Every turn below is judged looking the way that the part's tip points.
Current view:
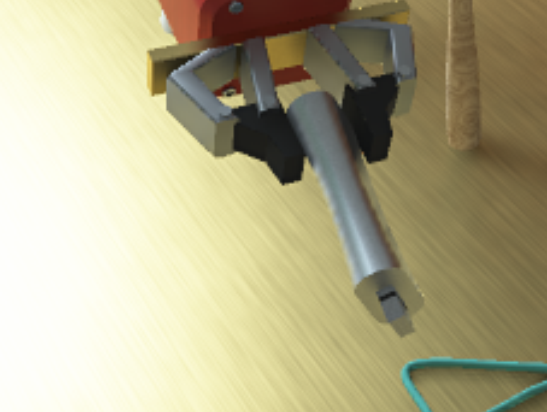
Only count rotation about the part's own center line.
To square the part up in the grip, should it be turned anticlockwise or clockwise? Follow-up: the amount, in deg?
Anticlockwise, 27°
